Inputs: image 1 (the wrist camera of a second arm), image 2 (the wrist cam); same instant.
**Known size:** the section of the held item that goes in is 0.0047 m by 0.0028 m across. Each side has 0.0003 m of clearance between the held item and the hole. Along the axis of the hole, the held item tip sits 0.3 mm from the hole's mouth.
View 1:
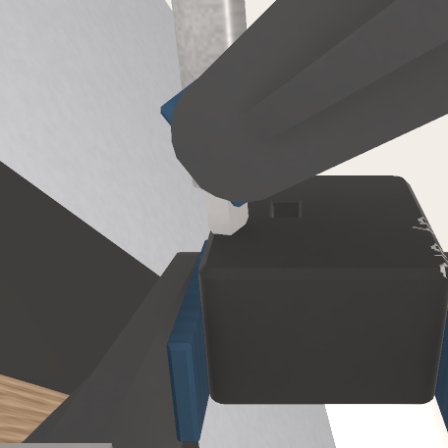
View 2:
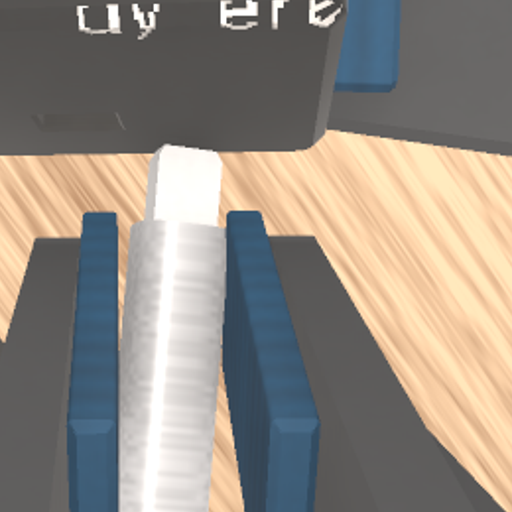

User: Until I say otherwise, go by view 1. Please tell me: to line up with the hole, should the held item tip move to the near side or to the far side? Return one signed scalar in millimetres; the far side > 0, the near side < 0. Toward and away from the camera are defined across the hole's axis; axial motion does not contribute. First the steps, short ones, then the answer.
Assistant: View 1: leading end at [229, 228], hole at [285, 208]
View 2: leading end at [186, 151], hole at [78, 122]
Let g be the gap along the axis, d the offset away from view 1's camera, and s the offset to the right in view 1
s ≈ -7.0 mm
In view 1 it looks -2.3 mm out along the axis: 0.92 g + 0.39 d + 0.02 s = -2.3
In view 2 it looks 7.9 mm across the axis (right is positive): -0.97 d - 0.23 s = 7.9
Solving: g = 0.4 mm, d = -6.5 mm
Final answer: +6.5
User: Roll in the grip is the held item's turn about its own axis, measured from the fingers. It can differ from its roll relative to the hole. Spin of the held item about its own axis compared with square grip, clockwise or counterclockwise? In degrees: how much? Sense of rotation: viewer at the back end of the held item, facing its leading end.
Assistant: 14 deg clockwise
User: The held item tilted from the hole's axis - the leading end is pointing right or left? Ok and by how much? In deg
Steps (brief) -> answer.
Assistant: Leading end at [229, 228]
20 mm back along its center line: [212, 47]
If it were straight, that would be at [218, 48]
The difference has a component of 6.8 px left
At about 9.86 px/mm, that's 6.8 / 9.86 = 0.7 mm
Its back end leans asin(0.7 / 20) = 2° that way, so its leading end points right
Final answer: 2 deg right
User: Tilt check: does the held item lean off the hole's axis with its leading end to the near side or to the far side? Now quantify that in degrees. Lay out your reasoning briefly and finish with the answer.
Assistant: If it were straight, the held item would be seen about 65° from end-on
It's seen about 70° from end-on
Its back end leans 70 - 65 = 5° to the far side, so its leading end points to the near side
Final answer: 5 deg to the near side
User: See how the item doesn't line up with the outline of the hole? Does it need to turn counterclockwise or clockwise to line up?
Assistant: counterclockwise
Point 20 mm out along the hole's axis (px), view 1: [284, 42]
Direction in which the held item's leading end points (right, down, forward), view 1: [0.04, 0.91, 0.41]
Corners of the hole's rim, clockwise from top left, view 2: [34, 116], [114, 114], [120, 129], [44, 130]
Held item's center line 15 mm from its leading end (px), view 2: [169, 356]
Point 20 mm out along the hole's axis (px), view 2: [70, 417]
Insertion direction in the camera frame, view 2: [0.02, -0.99, 0.16]
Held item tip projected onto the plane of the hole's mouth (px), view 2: [186, 146]
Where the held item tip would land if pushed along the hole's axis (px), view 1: [229, 231]
